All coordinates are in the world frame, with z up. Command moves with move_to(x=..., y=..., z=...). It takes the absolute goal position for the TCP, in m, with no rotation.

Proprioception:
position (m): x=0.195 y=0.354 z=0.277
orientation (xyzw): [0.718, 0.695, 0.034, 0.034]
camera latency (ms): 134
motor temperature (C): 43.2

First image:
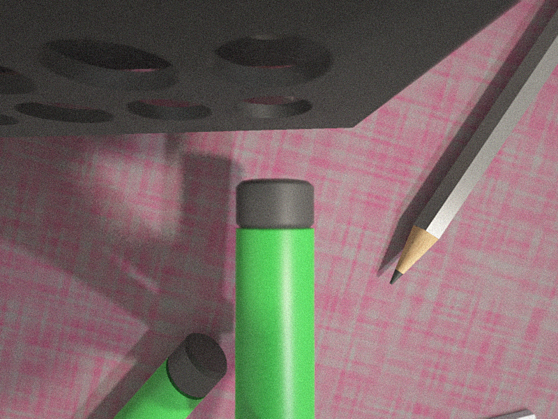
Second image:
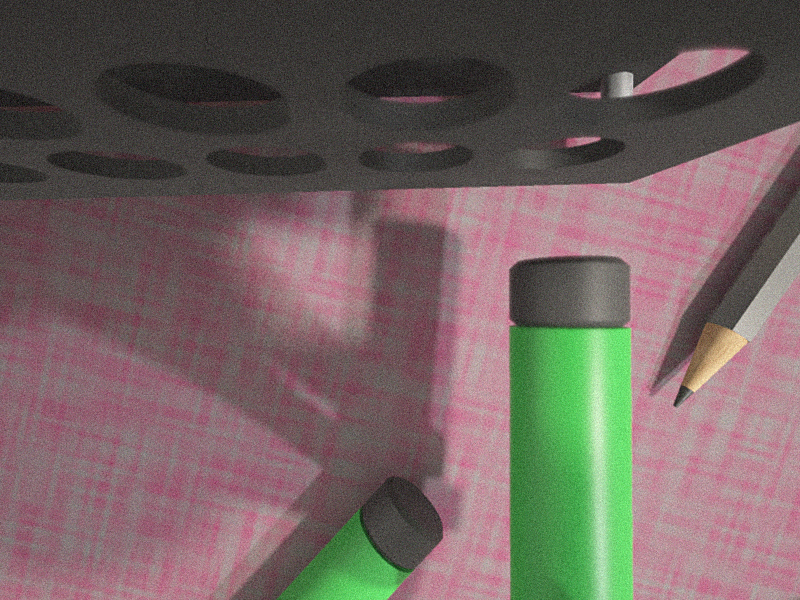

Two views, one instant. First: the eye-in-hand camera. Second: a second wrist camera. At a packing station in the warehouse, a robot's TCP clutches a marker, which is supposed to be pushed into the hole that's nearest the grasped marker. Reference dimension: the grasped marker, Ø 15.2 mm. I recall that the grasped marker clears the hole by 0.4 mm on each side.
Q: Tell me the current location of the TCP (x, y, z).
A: x=0.195 y=0.354 z=0.277
